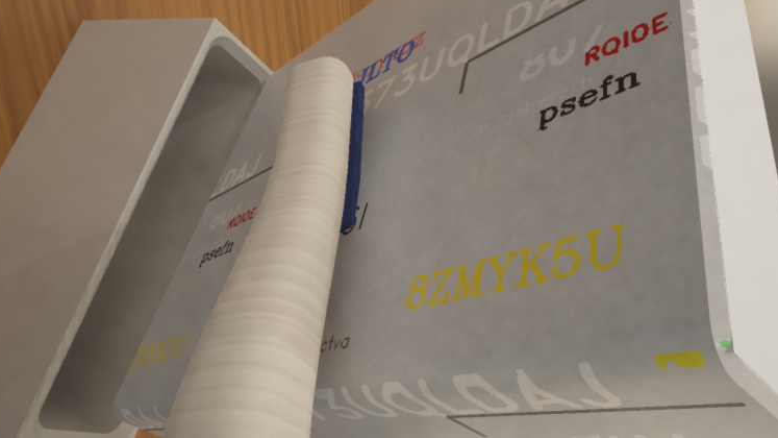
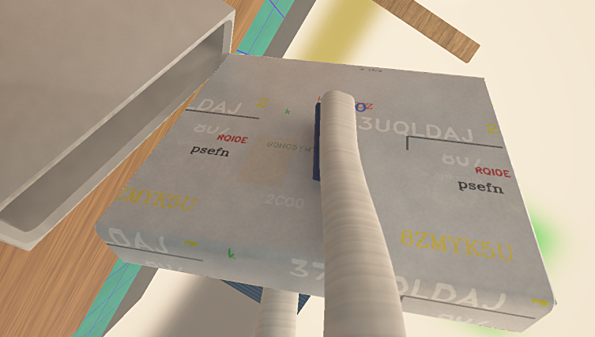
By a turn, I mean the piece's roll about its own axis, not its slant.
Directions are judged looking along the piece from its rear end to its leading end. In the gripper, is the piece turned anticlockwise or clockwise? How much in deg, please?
3° clockwise
